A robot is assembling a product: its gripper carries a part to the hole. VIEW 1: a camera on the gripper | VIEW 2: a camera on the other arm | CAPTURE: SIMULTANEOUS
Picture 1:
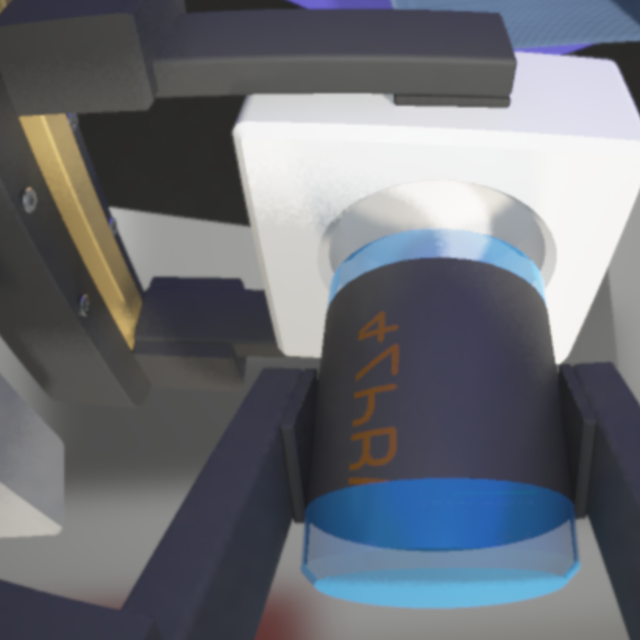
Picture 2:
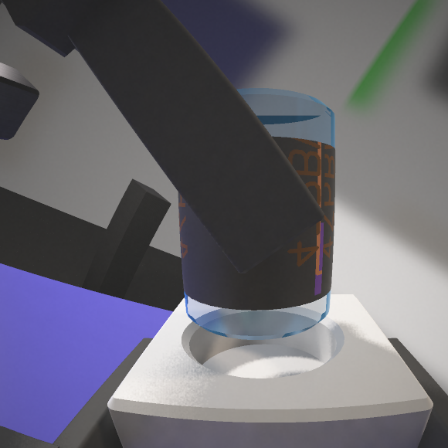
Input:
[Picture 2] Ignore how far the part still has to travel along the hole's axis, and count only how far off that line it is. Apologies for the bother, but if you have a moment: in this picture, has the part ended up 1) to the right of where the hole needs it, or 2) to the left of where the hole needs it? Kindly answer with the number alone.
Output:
2
